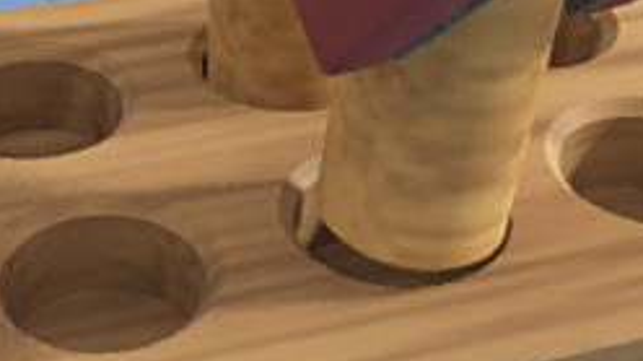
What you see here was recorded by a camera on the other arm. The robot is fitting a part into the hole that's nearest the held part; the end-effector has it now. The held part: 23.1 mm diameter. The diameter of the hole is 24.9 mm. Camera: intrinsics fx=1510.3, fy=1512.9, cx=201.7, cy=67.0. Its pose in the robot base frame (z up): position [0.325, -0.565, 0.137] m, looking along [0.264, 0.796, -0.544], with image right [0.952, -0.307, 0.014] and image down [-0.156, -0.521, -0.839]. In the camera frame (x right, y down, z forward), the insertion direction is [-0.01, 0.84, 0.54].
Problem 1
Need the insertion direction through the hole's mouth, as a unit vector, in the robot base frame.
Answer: [0.00, 0.00, -1.00]

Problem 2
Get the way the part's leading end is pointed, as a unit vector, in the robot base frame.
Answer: [-0.10, -0.01, -1.00]

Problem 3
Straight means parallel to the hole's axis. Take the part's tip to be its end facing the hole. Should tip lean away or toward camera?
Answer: away

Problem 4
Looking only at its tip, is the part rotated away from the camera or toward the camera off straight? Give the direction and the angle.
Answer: Toward the camera, 3°

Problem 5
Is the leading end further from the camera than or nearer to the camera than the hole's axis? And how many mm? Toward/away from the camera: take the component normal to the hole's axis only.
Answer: nearer, 3.1 mm

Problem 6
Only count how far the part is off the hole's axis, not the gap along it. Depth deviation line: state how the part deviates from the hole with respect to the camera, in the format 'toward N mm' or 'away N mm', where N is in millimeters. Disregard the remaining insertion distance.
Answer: toward 3.1 mm

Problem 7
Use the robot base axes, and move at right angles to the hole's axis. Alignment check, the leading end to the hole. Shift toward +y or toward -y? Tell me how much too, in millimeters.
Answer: +y, 3.6 mm
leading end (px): [407, 220]
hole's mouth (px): [394, 210]
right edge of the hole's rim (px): [495, 222]
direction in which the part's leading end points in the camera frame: [-0.10, 0.86, 0.51]
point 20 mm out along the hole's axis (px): [408, 75]
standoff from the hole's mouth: 1.1 mm
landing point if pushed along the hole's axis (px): [406, 227]
